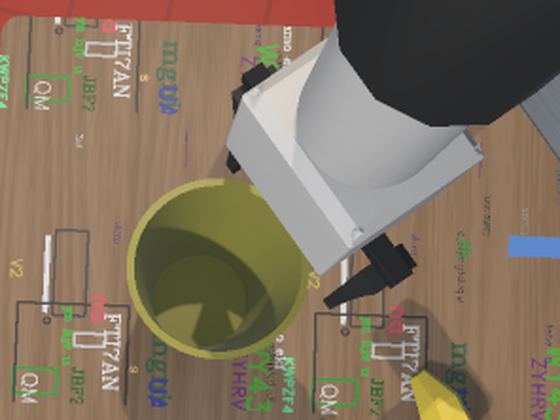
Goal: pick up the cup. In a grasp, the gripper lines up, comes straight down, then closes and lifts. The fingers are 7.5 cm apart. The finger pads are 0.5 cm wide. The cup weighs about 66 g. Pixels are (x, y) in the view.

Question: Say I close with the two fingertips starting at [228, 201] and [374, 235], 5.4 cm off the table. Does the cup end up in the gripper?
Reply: No
